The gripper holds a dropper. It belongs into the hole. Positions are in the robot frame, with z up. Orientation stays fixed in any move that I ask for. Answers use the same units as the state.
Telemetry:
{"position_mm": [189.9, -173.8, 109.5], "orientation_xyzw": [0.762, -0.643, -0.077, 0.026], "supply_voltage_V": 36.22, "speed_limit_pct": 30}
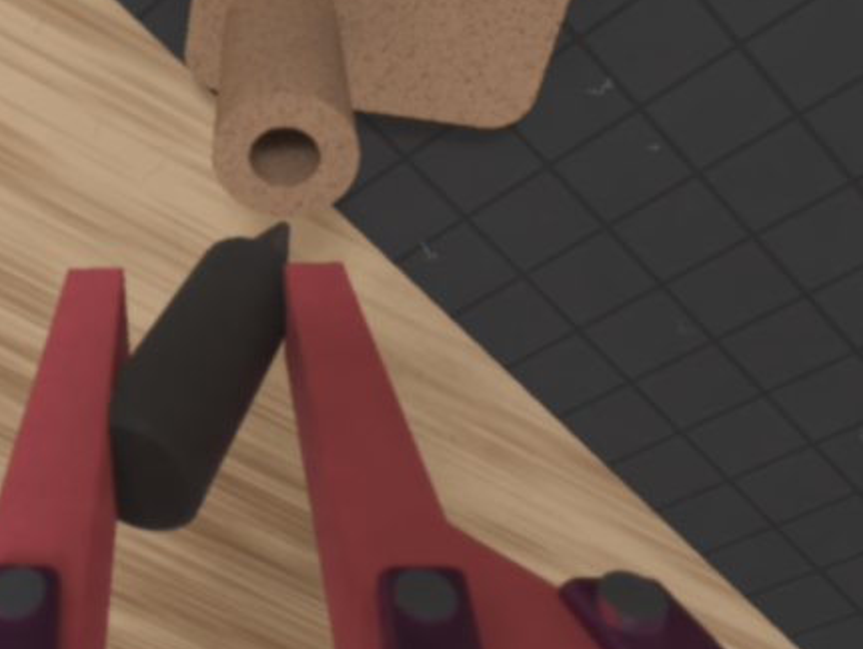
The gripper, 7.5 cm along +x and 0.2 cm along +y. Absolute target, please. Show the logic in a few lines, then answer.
Now at [189.9, -173.8, 109.5]
Move by [75.0, 2.0, 0.0]
x: 189.9 + 75.0 = 264.9
y: -173.8 + 2.0 = -171.8
z: 109.5 + 0.0 = 109.5
Final answer: [264.9, -171.8, 109.5]

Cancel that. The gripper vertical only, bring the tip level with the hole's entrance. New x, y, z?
[189.9, -173.8, 94.9]
